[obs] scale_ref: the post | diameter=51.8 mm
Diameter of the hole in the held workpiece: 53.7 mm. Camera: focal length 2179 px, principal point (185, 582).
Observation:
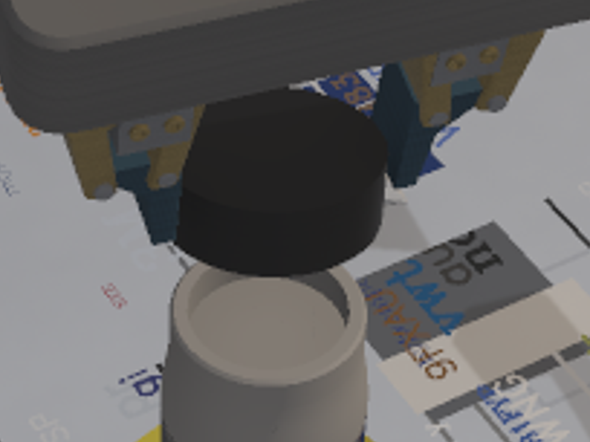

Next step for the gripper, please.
Tilt the held workpiece's back end 10.5° toward the camera, pivoting on its lower end. Move the held workpiece 0.9 mm right and 2.3 mm toward the camera. Then slide it straight on.
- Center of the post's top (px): (268, 308)
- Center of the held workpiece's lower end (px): (269, 211)
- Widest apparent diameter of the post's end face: 189 px
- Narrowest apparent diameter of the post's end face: 139 px
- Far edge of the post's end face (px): (271, 240)
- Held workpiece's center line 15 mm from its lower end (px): (271, 160)
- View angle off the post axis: 43.1°
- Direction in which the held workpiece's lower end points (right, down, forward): [-0.01, 0.72, 0.69]
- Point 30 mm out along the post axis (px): (272, 226)
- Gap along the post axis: 32.8 mm
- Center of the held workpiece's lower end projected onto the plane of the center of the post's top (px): (265, 302)
